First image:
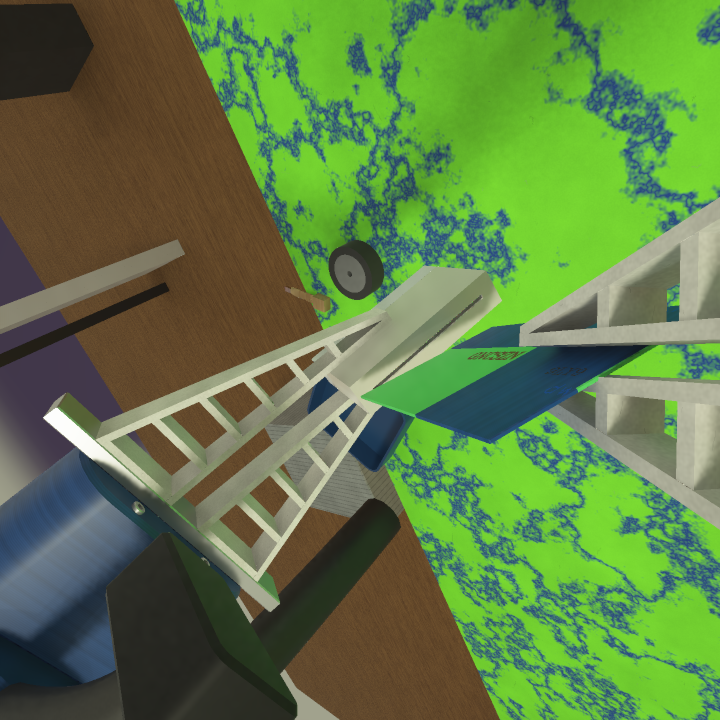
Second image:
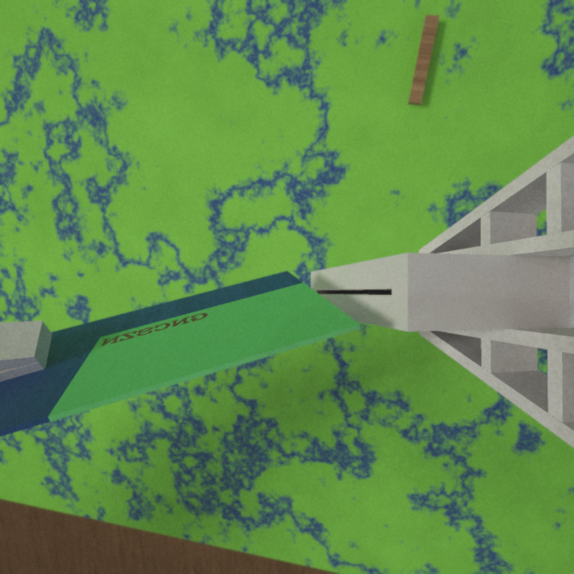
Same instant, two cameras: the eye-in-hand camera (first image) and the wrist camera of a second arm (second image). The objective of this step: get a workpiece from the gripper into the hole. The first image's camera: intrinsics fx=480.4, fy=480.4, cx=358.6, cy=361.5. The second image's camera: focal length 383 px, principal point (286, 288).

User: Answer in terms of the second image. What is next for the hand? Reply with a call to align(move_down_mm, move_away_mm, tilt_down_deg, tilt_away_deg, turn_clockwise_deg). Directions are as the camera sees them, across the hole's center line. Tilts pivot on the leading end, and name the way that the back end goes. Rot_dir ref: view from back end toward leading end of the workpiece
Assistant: align(0.1, 7.5, -15, -1, -14)
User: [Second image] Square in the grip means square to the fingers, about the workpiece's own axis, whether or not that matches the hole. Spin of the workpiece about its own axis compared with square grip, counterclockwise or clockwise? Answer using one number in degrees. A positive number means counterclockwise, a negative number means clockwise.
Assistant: 27
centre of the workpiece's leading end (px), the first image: (428, 361)
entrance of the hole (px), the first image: (429, 342)
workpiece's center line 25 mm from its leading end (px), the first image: (460, 362)
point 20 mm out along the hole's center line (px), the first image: (460, 353)
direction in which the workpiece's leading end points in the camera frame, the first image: [-0.24, -0.01, 0.97]
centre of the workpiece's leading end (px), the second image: (314, 291)
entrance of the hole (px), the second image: (343, 292)
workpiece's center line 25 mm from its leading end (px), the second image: (213, 319)
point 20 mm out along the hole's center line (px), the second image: (270, 292)
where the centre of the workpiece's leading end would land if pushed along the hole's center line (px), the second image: (354, 291)
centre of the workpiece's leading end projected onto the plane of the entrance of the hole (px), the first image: (414, 355)
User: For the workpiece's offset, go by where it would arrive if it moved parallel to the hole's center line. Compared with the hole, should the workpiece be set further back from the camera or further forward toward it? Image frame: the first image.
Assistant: Further back
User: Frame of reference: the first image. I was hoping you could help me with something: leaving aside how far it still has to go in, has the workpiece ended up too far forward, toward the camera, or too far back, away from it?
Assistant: forward
